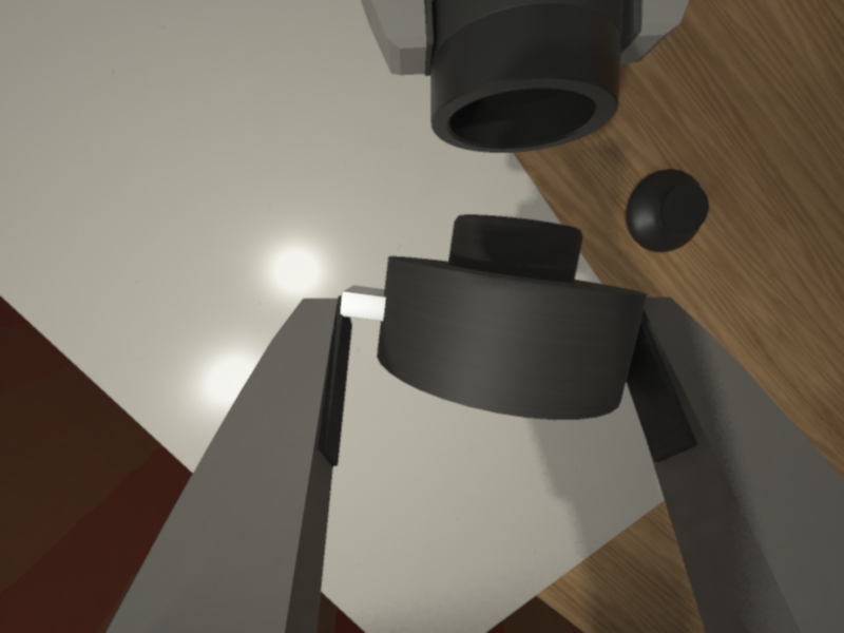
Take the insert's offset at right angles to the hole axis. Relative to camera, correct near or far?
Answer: Far
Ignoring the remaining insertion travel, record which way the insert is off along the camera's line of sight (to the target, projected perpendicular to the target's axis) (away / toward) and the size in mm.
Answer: Toward, 2.4 mm
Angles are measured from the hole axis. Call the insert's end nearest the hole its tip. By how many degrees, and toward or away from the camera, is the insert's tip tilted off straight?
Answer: 3 degrees, toward the camera.
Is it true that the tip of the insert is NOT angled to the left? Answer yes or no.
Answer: yes
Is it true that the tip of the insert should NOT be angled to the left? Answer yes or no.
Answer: no
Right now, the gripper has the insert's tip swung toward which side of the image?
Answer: Right
